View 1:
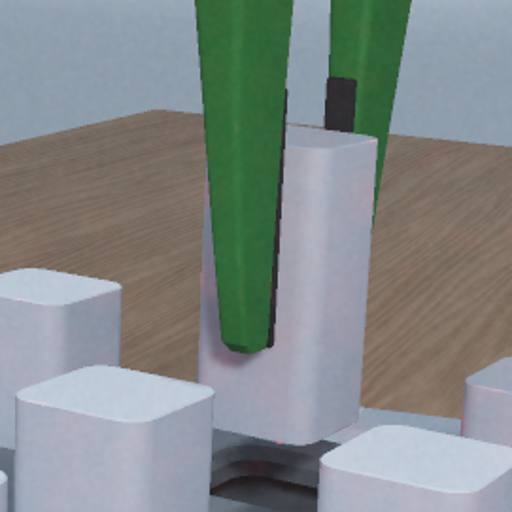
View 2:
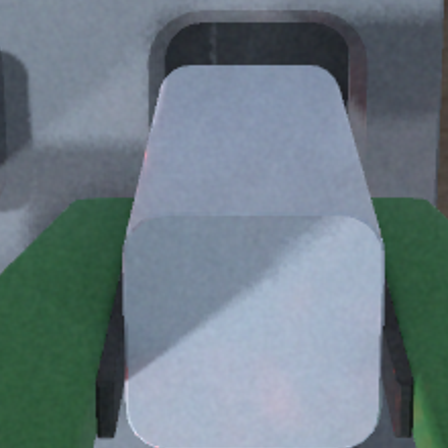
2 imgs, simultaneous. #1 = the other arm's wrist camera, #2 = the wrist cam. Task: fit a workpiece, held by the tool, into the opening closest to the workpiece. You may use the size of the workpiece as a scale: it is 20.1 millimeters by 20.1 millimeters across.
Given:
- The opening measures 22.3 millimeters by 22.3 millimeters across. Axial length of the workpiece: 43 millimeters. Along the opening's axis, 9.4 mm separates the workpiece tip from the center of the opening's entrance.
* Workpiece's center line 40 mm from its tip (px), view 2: x=253, y=315
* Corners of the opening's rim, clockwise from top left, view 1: x=170, y=481, x=245, y=444, x=369, y=471, x=301, y=511
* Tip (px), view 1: x=278, y=420
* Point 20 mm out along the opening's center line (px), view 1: x=279, y=350
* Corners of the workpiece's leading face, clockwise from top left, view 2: x=159, y=64, x=340, y=64, x=337, y=234, x=161, y=234
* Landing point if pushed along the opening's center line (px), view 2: x=249, y=125
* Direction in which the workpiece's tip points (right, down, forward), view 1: [-0.07, 0.96, 0.26]
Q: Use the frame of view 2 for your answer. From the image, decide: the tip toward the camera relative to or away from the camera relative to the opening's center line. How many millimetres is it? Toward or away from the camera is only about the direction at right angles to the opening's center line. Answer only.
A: Away, 1.0 mm
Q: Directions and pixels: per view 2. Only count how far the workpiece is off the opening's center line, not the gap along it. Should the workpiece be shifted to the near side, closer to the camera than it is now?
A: Yes
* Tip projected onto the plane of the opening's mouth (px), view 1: x=274, y=479
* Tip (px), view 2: x=249, y=150
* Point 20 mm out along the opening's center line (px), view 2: x=260, y=174
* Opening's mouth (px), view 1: x=272, y=476
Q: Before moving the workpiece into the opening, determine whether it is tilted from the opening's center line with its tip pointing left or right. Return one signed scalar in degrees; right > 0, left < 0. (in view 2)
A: 0
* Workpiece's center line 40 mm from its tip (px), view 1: x=292, y=157
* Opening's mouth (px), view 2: x=257, y=116
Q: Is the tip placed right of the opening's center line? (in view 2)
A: No
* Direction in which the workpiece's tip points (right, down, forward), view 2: [0.00, -0.21, 0.98]
